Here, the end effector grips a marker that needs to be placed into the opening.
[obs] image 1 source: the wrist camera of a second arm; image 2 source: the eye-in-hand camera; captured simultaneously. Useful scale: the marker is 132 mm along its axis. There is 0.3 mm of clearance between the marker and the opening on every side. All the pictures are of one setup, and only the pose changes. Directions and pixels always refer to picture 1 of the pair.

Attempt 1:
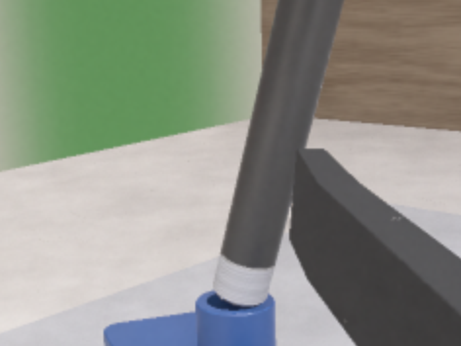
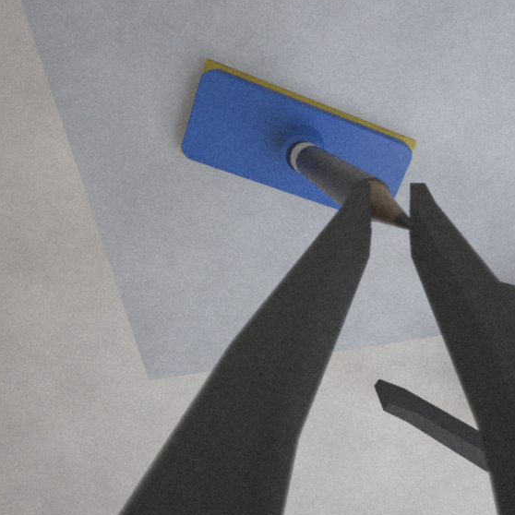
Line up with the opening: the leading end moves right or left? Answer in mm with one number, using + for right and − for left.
-1
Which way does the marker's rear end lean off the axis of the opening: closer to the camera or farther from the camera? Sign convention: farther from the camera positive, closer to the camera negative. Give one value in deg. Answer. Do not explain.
-9
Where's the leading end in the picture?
[239, 292]
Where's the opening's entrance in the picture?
[234, 300]
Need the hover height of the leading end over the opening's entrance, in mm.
3 mm

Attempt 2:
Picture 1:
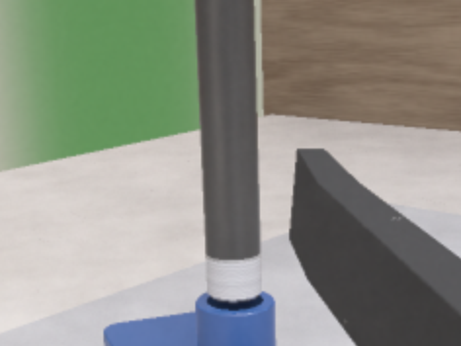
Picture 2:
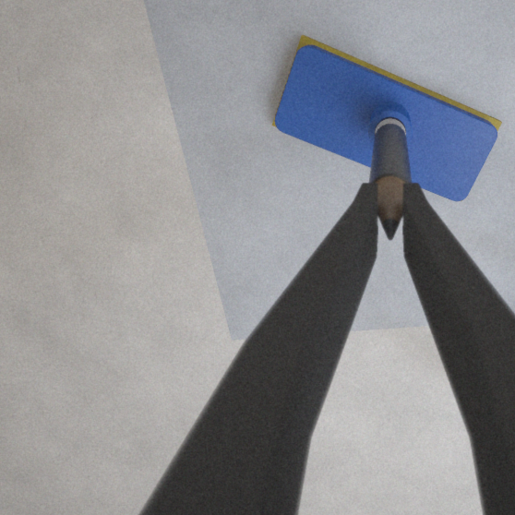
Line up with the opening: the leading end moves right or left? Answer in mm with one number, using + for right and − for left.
0
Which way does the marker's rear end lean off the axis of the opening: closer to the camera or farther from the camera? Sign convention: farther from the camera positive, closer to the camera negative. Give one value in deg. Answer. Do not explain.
0
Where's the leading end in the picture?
[234, 293]
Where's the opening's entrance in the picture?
[234, 300]
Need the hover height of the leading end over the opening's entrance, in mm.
2 mm

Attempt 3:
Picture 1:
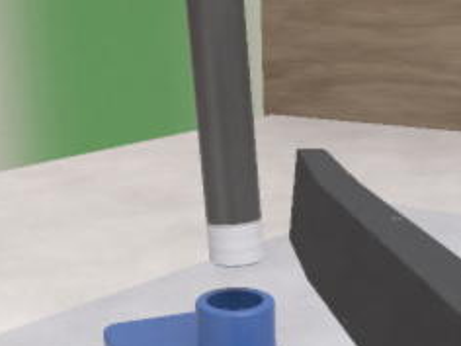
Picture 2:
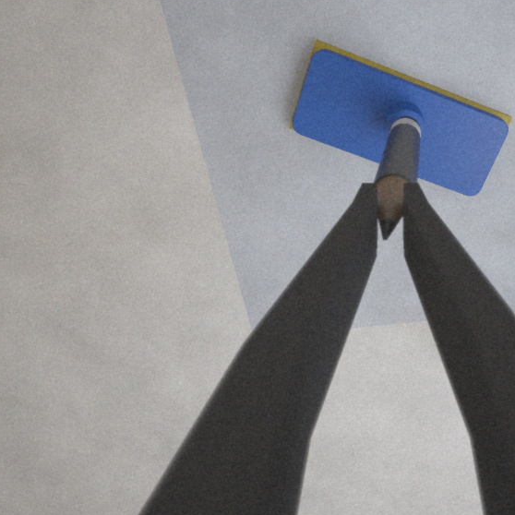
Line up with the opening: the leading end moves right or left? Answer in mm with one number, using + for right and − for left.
-1
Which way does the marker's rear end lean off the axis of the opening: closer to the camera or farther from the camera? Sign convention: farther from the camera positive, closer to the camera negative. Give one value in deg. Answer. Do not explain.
3
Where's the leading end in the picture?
[237, 261]
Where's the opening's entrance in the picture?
[234, 300]
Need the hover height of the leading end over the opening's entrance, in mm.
12 mm

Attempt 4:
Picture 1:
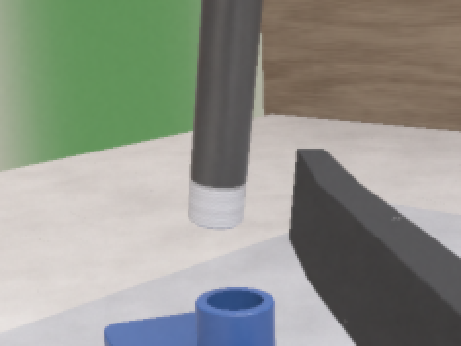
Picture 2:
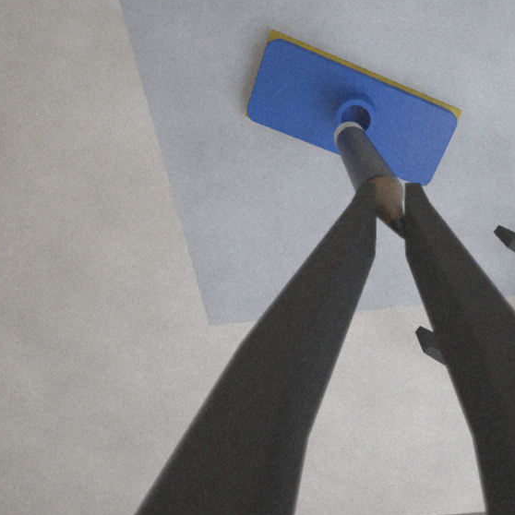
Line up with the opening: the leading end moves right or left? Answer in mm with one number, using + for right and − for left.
5
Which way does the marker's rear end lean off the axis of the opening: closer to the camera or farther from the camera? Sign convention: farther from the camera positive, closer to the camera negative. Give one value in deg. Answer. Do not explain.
-6
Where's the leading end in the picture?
[215, 220]
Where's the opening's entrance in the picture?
[234, 300]
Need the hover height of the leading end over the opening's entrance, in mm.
26 mm
